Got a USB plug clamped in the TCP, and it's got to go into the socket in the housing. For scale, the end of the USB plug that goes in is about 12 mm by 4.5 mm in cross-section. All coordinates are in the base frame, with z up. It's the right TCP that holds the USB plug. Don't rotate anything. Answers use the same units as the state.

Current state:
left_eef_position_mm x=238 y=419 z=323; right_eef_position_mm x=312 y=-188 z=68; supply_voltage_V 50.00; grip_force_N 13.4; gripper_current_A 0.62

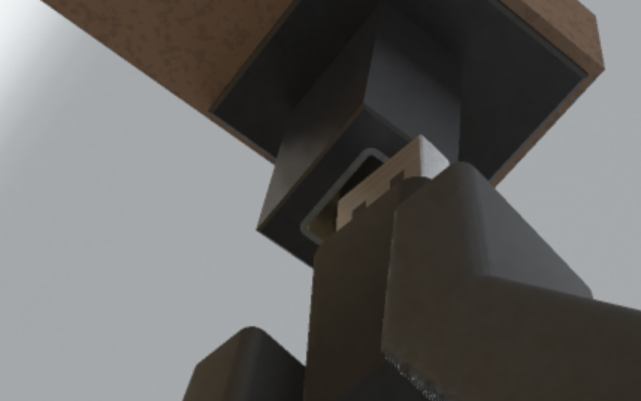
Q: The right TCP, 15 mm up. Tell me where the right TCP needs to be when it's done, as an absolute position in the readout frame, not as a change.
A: x=312 y=-188 z=83
